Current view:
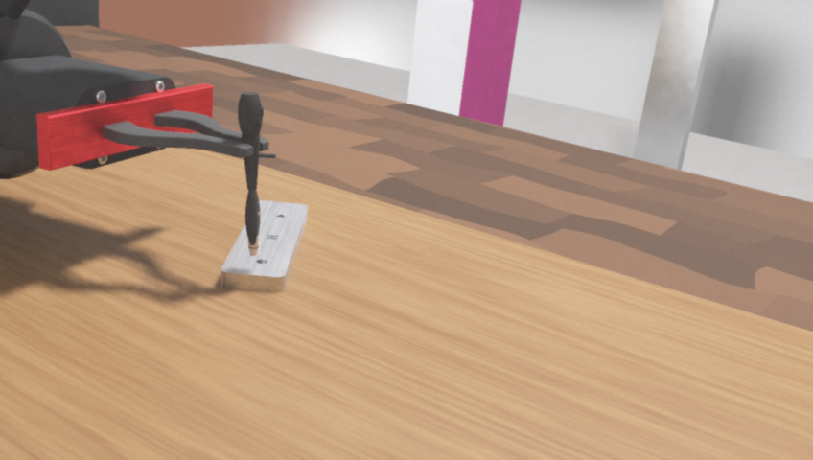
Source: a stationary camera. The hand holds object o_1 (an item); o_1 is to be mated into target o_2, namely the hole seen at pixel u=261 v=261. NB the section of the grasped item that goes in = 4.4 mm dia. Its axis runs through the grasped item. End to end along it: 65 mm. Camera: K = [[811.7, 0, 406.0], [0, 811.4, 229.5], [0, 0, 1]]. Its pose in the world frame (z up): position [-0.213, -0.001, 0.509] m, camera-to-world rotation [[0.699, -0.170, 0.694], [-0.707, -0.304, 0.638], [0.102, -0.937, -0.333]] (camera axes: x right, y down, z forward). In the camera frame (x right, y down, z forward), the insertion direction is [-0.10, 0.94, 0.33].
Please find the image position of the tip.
(253,254)

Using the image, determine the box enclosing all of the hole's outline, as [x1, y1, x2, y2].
[256, 259, 267, 263]

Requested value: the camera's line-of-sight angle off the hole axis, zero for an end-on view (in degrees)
68 deg

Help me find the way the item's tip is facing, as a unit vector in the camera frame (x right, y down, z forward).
[-0.04, 0.94, 0.35]

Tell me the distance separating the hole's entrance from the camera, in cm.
34.2 cm

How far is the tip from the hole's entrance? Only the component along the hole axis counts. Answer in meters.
0.0071 m

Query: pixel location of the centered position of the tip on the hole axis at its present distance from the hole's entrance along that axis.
(262,245)

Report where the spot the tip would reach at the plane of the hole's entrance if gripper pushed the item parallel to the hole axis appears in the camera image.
(253,270)

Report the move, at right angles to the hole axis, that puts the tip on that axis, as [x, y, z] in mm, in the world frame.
[8.6, 5.9, 0.0]

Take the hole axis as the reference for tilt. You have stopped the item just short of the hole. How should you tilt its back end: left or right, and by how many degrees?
Right, 4°

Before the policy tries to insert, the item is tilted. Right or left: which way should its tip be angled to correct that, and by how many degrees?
Left, 4 degrees

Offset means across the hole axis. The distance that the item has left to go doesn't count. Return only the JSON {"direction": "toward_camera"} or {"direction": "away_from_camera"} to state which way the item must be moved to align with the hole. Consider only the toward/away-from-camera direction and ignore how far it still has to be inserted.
{"direction": "away_from_camera"}

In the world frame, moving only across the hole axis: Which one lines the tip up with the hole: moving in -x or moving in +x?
+x

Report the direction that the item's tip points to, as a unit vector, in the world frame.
[0.05, -0.03, -1.00]
